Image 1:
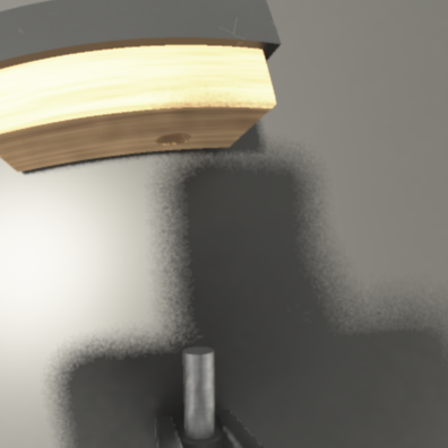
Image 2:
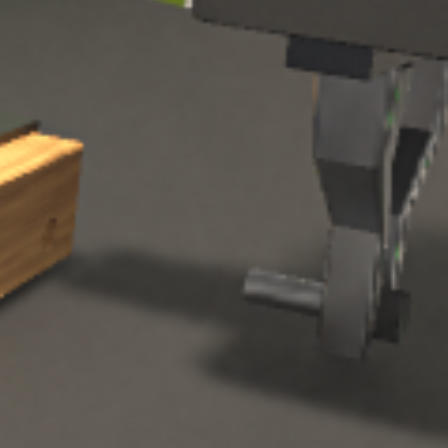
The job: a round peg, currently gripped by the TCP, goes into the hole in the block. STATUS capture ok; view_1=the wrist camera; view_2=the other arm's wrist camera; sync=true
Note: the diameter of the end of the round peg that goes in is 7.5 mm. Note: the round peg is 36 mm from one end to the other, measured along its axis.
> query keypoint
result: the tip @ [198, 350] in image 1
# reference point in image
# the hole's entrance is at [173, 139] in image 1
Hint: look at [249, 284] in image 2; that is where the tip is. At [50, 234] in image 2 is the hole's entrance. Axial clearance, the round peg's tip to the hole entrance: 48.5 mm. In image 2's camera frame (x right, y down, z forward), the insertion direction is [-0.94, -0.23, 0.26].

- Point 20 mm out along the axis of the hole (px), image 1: [186, 226]
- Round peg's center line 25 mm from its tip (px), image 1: [199, 444]
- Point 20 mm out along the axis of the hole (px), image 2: [130, 251]
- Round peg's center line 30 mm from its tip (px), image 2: [378, 312]
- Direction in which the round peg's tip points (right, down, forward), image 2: [-0.92, -0.22, 0.33]
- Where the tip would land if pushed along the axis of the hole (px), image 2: [49, 241]
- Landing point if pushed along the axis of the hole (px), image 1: [172, 141]

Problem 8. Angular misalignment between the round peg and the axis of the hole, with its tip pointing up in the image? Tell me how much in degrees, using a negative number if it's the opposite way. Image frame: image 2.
0

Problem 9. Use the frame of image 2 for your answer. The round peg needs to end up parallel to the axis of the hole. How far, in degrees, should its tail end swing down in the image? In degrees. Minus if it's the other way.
0

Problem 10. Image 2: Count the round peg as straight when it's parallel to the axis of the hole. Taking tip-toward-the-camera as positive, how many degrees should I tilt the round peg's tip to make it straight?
4 degrees

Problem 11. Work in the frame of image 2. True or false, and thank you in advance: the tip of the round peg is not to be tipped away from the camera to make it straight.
True

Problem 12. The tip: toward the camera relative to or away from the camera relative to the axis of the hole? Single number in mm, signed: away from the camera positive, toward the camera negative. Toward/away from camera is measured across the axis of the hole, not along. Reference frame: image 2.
0.5

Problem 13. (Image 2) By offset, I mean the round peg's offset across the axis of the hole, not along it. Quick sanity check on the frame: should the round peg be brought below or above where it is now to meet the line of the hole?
Above

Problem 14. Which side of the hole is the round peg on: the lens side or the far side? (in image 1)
the far side

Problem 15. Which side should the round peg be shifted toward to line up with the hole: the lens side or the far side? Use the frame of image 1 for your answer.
the lens side
